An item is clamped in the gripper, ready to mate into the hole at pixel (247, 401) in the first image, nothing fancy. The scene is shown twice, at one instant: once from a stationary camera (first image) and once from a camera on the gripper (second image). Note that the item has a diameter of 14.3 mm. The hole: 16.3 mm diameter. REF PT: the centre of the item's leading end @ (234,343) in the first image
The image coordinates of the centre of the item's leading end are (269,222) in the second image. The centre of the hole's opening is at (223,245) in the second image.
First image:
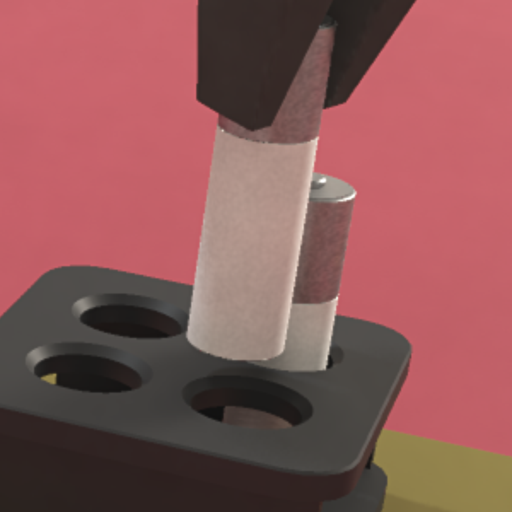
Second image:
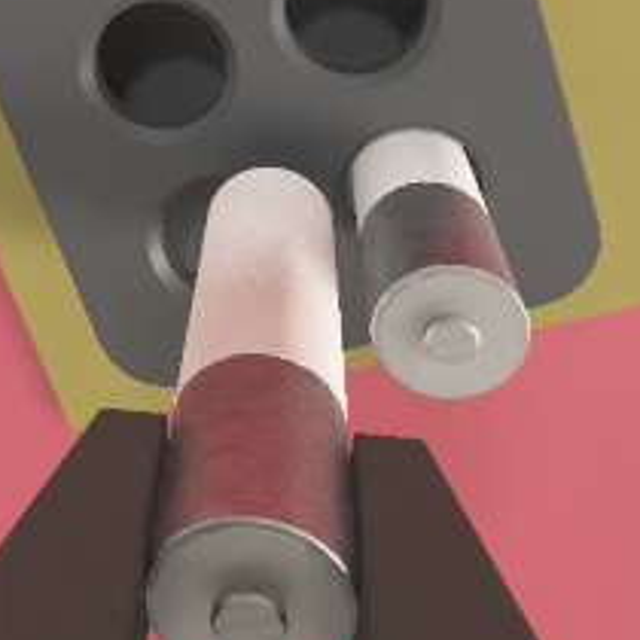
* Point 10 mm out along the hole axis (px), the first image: (257,338)
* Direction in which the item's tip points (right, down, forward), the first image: [-0.06, 0.92, 0.39]
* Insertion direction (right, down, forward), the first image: [-0.06, 0.92, 0.39]
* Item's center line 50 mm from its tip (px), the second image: (250,610)
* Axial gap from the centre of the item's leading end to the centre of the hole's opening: 5.4 mm
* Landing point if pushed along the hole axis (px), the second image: (271,199)
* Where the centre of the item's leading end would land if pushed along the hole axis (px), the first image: (229,377)
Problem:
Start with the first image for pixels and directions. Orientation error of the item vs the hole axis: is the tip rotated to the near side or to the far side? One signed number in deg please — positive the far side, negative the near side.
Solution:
0
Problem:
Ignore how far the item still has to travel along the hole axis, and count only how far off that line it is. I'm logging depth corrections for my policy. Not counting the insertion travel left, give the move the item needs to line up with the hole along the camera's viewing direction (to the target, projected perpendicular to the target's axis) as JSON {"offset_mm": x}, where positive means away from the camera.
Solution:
{"offset_mm": -8.2}
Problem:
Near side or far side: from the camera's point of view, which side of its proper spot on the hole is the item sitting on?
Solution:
Far side
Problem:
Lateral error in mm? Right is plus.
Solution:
-3.0 mm
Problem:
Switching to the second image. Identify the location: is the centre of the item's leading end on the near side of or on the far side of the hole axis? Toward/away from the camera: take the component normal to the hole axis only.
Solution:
Near side
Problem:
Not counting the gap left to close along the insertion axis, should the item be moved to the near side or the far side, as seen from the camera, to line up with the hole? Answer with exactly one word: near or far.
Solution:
far
